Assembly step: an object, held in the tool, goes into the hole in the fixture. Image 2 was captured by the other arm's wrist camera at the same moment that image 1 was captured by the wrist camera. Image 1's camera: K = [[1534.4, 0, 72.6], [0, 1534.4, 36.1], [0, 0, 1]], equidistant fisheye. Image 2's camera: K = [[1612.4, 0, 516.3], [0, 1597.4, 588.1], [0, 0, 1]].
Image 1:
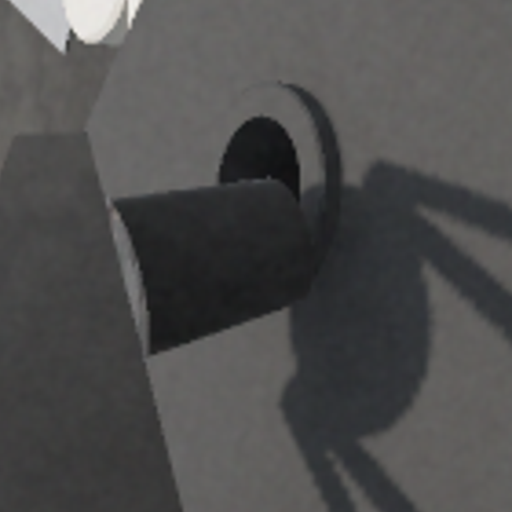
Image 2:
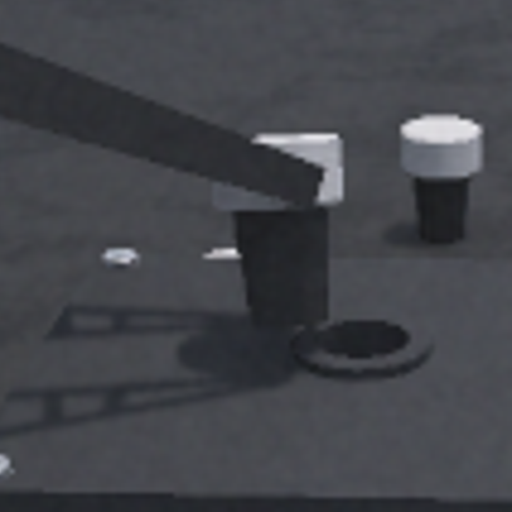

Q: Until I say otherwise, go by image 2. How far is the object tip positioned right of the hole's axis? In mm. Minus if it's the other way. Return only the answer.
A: -13
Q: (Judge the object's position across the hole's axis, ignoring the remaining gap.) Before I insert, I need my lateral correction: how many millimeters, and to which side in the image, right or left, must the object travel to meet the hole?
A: 13 mm, right
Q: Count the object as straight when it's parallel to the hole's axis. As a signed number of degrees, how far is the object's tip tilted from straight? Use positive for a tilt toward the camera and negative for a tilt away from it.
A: +17°
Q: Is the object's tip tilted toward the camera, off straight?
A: Yes.
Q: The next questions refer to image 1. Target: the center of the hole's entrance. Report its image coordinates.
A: (256, 191)
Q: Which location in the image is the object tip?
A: (281, 241)
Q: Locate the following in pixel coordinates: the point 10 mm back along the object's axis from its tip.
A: (198, 261)
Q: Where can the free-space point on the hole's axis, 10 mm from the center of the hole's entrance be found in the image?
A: (183, 186)
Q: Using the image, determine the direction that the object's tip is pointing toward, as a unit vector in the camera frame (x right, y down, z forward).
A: [0.92, -0.16, 0.35]
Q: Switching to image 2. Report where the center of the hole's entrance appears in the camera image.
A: (362, 338)
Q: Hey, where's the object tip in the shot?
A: (289, 322)
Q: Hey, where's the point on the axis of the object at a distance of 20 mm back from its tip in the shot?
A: (279, 210)
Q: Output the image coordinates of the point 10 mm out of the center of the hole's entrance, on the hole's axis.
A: (360, 287)
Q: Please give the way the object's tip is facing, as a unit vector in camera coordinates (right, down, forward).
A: [0.05, 0.96, 0.28]
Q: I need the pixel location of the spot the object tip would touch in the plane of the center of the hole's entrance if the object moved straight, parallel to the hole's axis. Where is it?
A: (291, 344)
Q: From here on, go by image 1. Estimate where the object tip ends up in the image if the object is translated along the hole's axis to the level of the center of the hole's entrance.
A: (313, 242)
